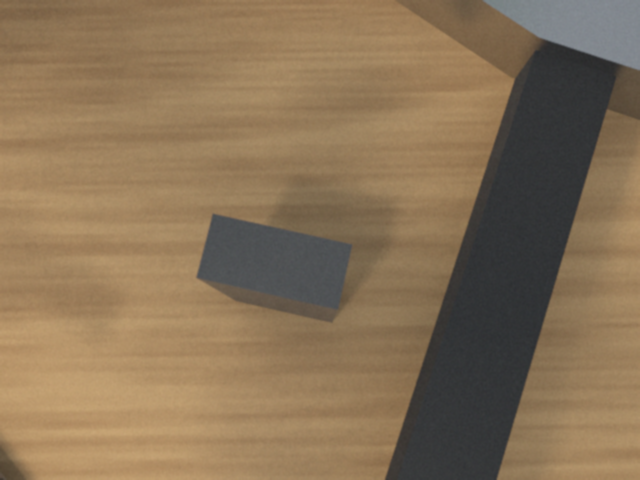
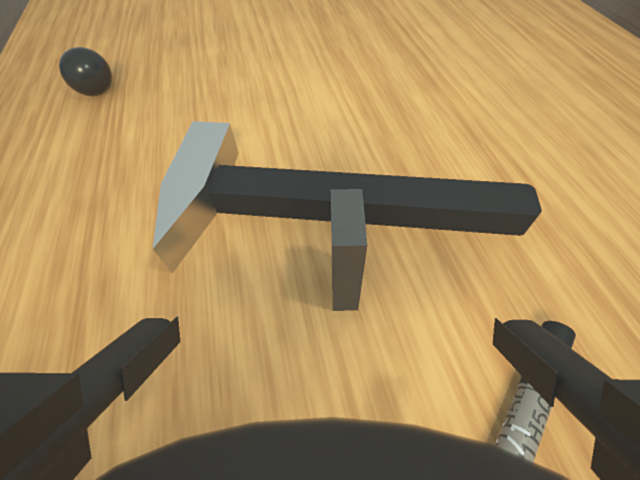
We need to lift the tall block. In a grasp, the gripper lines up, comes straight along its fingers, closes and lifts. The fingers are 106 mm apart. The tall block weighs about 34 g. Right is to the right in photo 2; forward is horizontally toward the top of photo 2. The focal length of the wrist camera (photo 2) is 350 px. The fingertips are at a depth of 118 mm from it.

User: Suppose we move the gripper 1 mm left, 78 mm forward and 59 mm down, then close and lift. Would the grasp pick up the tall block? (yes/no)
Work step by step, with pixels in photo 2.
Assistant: Open fingertips: [243, 239] and [418, 238]
Their height above the table: 27 mm
Way in: clear.
The fingers overlap it by 54 mm from their tips.
Width at the pads: 16 mm
Once gripped, the pads press on it head-on.
Weight: about 34 g
Center of mass: [345, 256]
The pads can hold that.
Answer: yes
